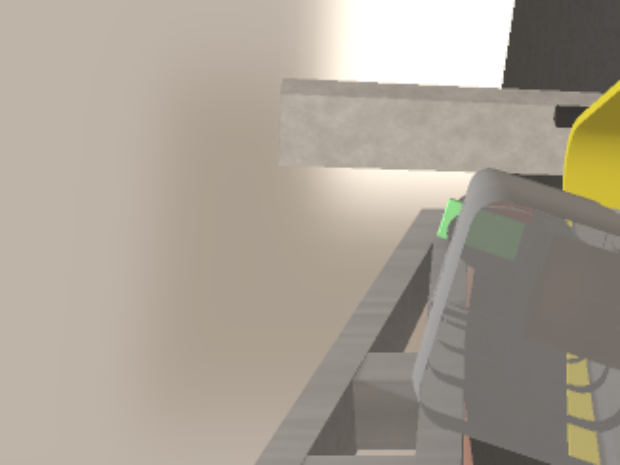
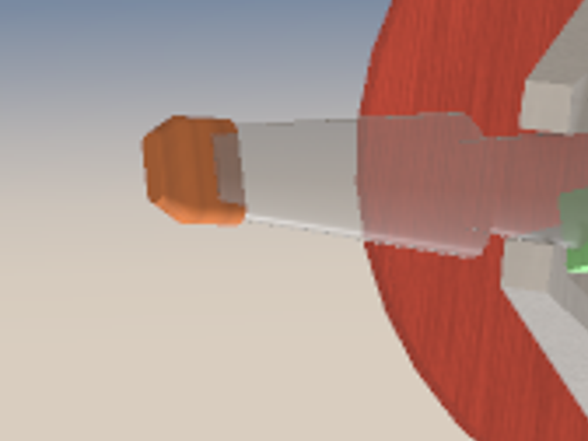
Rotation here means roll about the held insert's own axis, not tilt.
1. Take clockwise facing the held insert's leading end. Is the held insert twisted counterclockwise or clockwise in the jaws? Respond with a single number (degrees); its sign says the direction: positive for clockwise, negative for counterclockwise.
-18
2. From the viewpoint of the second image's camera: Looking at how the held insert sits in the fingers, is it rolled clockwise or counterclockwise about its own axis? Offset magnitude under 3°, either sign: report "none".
Counterclockwise
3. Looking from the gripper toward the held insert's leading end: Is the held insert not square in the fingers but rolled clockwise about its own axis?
Yes
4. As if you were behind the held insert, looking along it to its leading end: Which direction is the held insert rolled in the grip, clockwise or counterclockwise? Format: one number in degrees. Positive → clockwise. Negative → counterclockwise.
18
